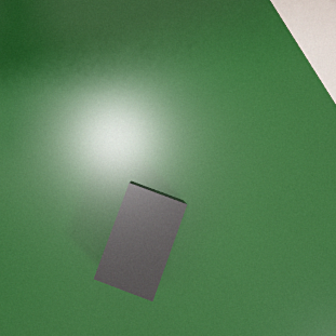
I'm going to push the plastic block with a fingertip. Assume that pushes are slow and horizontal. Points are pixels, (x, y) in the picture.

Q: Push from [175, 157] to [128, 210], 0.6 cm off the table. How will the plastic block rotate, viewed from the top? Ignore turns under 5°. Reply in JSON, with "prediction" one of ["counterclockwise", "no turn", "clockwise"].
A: {"prediction": "counterclockwise"}
